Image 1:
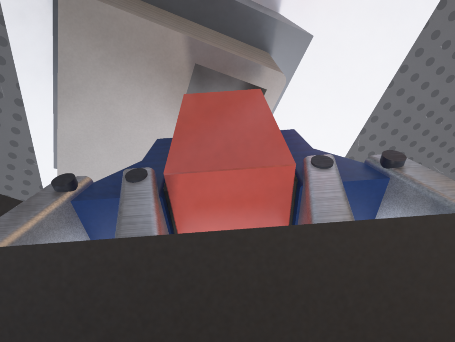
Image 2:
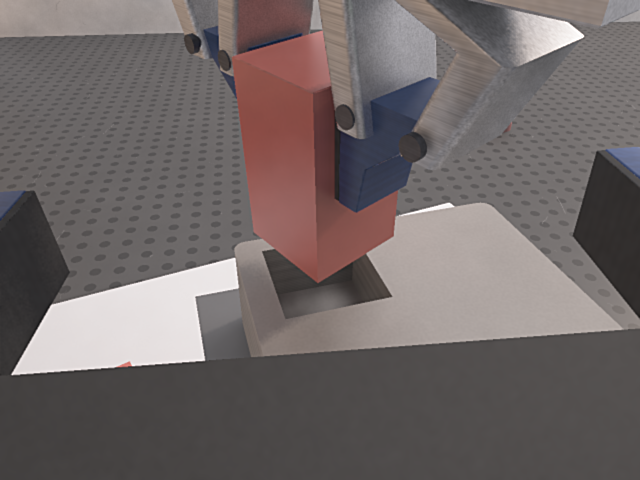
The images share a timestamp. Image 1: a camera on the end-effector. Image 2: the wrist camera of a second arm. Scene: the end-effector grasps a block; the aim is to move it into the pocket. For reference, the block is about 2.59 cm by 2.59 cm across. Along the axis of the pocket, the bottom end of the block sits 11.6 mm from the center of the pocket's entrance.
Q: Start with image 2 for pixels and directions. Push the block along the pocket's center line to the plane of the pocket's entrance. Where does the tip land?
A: (322, 269)
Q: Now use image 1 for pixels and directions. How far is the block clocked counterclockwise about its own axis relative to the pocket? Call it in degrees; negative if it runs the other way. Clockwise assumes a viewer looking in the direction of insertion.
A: 24
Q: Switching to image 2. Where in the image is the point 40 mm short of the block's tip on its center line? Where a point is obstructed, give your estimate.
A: (320, 86)
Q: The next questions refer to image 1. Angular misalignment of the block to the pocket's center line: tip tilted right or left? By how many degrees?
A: Right, 1 deg
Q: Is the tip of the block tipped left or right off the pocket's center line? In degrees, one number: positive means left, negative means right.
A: -1
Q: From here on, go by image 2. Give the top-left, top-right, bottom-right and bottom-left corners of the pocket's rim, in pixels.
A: (261, 251), (354, 235), (392, 296), (285, 319)
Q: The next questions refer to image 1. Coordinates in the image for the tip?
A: (224, 126)
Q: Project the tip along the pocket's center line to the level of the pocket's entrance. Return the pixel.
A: (222, 112)
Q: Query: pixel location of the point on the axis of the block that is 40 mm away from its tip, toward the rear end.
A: (231, 198)
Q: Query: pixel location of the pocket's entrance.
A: (219, 110)
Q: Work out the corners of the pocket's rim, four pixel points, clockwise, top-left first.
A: (195, 63), (267, 89), (238, 149), (175, 130)
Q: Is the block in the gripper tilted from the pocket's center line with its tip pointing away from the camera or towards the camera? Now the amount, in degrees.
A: Away, 3 deg
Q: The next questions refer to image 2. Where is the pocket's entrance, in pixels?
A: (323, 272)
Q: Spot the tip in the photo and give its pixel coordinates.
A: (323, 235)
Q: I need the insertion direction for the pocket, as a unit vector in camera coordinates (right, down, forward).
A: [-0.01, 0.81, 0.59]
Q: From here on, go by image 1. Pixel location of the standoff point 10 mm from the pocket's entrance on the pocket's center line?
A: (220, 122)
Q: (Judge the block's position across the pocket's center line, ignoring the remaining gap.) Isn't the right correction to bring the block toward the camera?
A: Yes
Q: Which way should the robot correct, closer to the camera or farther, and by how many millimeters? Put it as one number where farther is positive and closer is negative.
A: -1 mm
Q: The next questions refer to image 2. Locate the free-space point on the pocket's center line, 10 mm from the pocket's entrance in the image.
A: (324, 243)
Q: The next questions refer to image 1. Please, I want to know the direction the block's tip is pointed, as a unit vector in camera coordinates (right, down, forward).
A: [-0.05, -0.57, 0.82]
